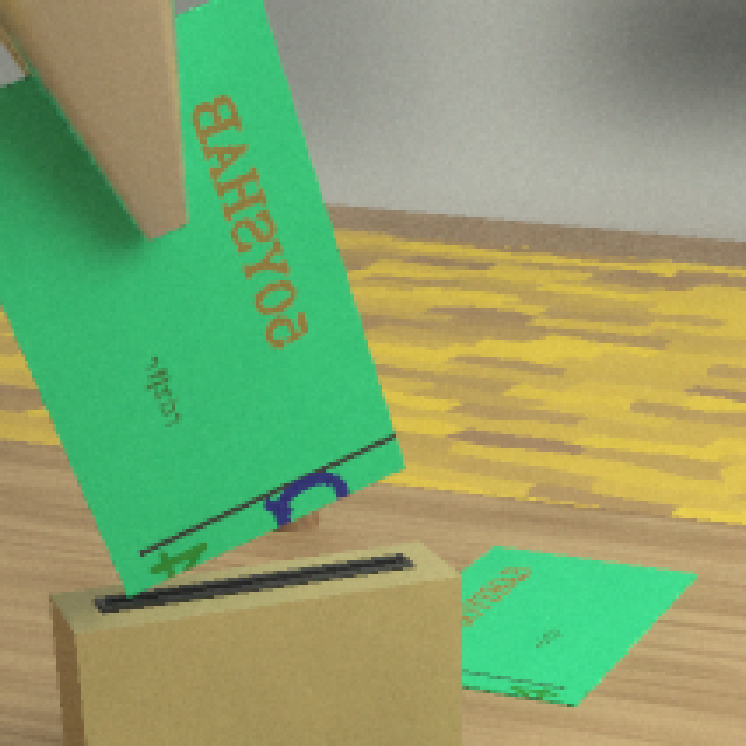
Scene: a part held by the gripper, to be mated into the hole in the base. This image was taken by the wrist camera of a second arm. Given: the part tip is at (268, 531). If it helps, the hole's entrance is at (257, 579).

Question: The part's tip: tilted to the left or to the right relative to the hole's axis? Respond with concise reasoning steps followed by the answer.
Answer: Tip at (268, 531)
50 mm back along its center line: (172, 271)
If it were straight, that would be at (254, 239)
The difference has a component of 82.2 px to the left
At about 6.25 px/mm, that's 82.2 / 6.25 = 13.2 mm
Its top leans asin(13.2 / 50) = 15° that way, so its tip points to the right
So: Right

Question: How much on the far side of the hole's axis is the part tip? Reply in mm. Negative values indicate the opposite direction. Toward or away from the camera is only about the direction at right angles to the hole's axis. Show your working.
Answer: Tip at (268, 531), hole at (257, 579)
Gap along the axis ≈ 12.7 mm
Pushed straight in, it lands at (272, 600)
Its miss has a component of 21.1 px nearer to the camera
Scale that way ≈ 1.94 px/mm
Offset = 21.1 / 1.94 = 10.9 mm
So: -10.9

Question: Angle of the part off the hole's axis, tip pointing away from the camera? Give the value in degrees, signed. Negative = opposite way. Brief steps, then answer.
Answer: If it were straight, the part would be seen about 71° from end-on
It's seen about 60° from end-on
Its top leans 71 - 60 = 11° nearer to the camera, so its tip points further from the camera
So: 11
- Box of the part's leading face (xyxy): [134, 470, 399, 595]
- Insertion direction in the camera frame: [0.01, 0.91, 0.42]
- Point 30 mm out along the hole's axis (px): (249, 418)
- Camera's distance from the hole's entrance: 34.9 cm
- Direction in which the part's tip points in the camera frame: [0.25, 0.76, 0.60]
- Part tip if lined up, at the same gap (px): (254, 512)
